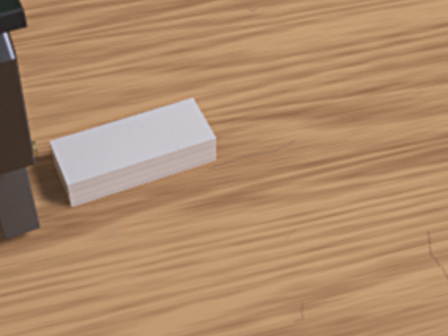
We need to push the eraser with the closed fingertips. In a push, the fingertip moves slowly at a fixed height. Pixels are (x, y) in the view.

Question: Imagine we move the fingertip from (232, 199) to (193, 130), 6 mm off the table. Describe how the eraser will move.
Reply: It slides, and turns counterclockwise by about 35° (seen from above).
